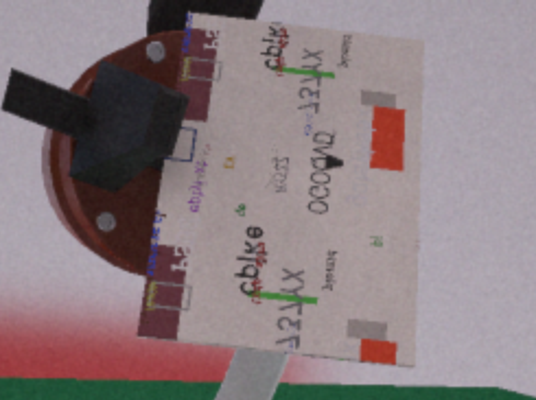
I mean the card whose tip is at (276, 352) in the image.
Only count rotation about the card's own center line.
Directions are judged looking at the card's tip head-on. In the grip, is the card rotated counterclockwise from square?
yes

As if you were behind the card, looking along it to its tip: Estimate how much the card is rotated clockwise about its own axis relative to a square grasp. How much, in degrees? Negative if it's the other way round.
20
